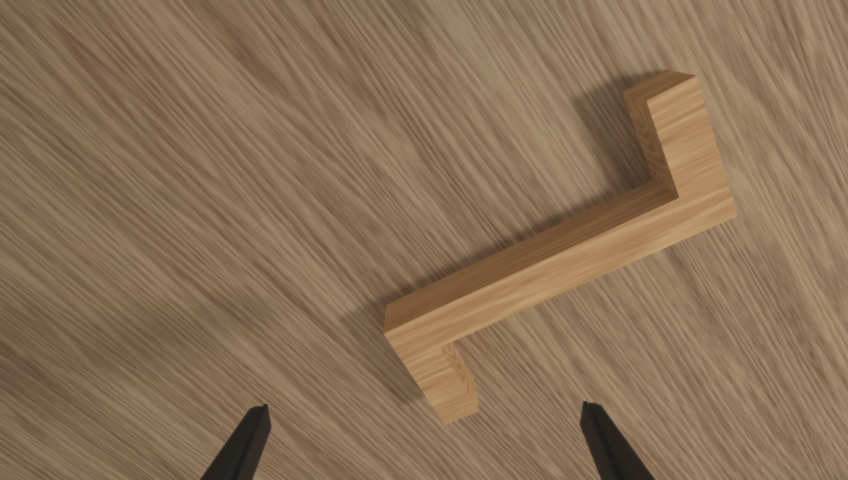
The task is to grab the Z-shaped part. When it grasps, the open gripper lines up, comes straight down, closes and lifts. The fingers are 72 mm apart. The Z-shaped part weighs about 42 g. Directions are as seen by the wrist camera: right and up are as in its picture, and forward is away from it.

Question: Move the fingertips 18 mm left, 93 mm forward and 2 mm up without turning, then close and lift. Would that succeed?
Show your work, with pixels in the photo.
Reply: Open fingertips: (296, 331) and (468, 329)
Their height above the table: 7 mm
Way in: clear.
The fingers overlap it by 14 mm from their tips.
Width at the pads: 19 mm
Once gripped, the pads press on it about 20° from head-on.
Weight: about 42 g
Center of mass: (544, 264), 57 mm horizontally from the middle of where it's gripped
The pads can hold that.
Answer: Yes

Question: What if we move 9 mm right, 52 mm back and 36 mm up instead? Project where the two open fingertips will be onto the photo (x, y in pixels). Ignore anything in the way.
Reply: (214, 278) and (782, 273)

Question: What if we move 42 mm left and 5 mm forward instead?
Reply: (102, 407) and (401, 404)

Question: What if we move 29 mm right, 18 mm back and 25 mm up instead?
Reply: (390, 318) and (757, 314)

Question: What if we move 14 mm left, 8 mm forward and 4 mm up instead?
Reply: (222, 389) and (511, 386)

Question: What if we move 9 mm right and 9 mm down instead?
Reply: (308, 454) and (620, 451)

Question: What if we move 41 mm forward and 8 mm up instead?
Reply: (310, 343) and (539, 341)

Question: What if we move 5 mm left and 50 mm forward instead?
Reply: (302, 362) and (518, 360)
